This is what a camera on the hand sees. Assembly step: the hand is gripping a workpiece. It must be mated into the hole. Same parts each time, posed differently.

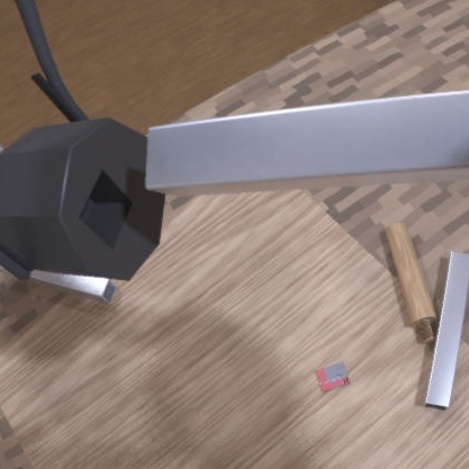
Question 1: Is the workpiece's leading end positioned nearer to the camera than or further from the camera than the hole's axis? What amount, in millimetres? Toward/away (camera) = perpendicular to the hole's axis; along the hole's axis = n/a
0.4 mm nearer
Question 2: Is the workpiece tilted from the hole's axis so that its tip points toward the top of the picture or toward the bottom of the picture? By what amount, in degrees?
2° down
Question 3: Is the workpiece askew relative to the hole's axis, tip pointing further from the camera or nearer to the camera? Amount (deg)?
0°
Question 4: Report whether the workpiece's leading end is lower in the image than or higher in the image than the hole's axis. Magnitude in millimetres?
15.4 mm higher
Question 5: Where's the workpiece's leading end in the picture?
[165, 162]
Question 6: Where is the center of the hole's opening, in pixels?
[107, 210]
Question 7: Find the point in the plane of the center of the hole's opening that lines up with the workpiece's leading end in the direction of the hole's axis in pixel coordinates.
[105, 166]

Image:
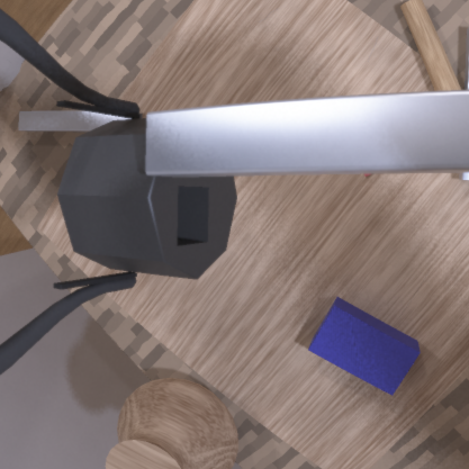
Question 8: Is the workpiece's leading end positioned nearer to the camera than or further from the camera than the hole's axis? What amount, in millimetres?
21.1 mm nearer
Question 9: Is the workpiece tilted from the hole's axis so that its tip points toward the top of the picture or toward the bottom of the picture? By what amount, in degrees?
1° down
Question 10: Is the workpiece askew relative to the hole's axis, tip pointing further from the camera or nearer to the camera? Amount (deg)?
1° further
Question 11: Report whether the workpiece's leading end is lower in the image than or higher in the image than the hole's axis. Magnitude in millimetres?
23.6 mm higher
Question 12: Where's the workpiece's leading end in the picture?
[165, 145]
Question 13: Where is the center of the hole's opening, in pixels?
[193, 215]
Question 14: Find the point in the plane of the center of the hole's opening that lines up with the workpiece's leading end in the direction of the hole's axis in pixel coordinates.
[160, 145]
